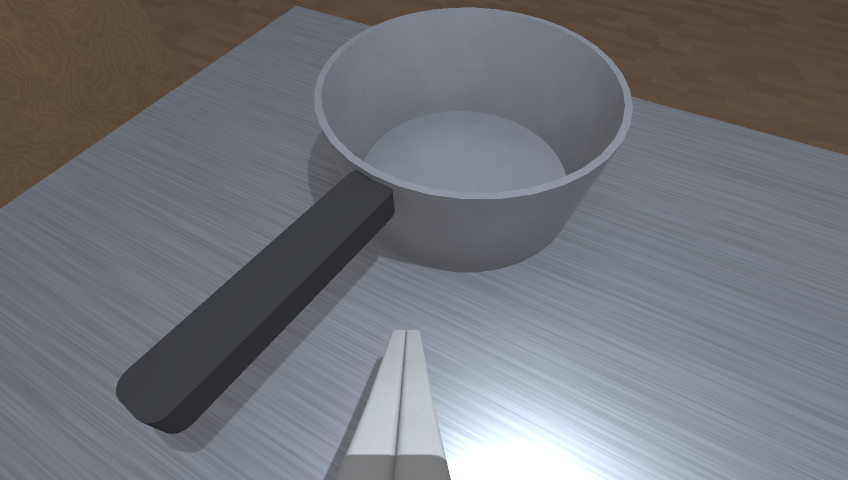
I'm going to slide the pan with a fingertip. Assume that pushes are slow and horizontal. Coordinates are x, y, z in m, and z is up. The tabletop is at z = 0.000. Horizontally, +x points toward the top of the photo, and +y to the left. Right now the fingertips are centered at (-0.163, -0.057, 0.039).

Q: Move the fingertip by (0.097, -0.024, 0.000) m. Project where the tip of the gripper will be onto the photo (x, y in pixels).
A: (457, 159)

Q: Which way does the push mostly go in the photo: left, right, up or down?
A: up

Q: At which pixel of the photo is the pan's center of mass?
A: (459, 154)

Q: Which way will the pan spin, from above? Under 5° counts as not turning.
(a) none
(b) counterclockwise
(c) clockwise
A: a
